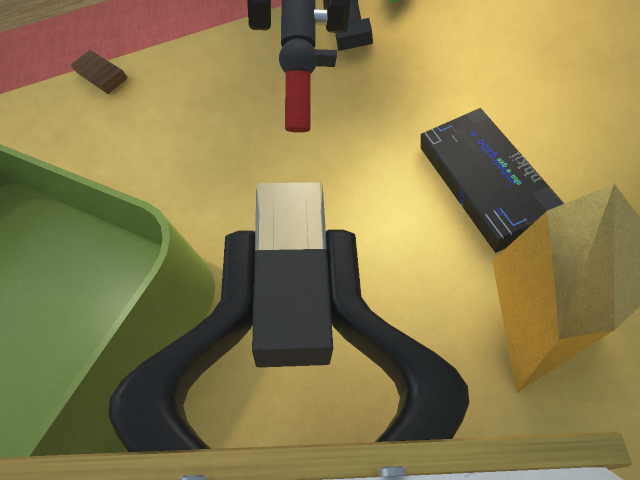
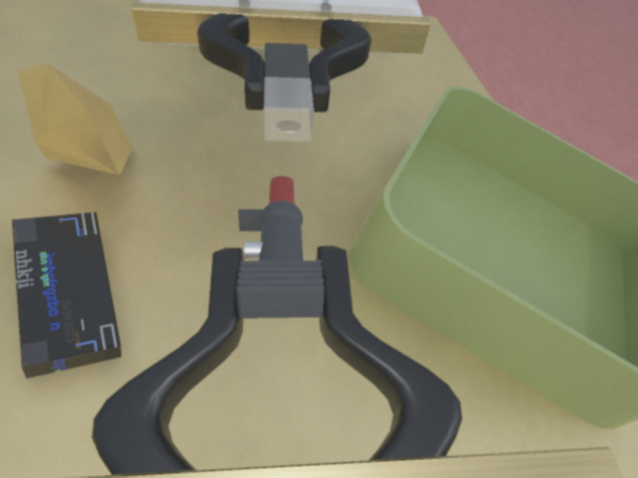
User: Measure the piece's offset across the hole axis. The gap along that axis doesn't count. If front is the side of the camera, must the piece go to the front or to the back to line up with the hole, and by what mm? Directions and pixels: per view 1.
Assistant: To the front, 1.2 mm.
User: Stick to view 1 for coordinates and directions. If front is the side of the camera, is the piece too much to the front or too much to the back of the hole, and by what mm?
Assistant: Too much to the back, 1.2 mm.
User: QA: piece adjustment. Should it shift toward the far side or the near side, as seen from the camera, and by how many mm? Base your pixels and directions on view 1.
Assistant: Near side, 1.2 mm
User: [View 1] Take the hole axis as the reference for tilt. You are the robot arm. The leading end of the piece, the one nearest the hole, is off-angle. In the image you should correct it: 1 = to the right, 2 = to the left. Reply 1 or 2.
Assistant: 1
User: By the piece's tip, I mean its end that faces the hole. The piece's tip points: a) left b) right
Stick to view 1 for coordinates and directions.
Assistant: a
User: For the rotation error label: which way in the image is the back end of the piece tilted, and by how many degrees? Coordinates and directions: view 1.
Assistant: Right, 2°
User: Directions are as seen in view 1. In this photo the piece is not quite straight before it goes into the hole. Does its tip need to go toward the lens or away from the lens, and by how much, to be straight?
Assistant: Toward the lens, 19°
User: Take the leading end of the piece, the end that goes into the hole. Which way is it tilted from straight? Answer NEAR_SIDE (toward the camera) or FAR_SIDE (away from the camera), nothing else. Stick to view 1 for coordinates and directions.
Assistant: FAR_SIDE
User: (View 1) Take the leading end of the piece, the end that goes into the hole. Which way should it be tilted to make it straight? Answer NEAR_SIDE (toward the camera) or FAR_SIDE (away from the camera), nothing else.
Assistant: NEAR_SIDE
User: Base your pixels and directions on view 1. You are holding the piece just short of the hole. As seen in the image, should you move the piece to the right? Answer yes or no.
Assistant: No
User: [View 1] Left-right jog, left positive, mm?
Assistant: 2.7 mm
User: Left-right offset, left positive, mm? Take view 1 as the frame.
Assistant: -2.7 mm
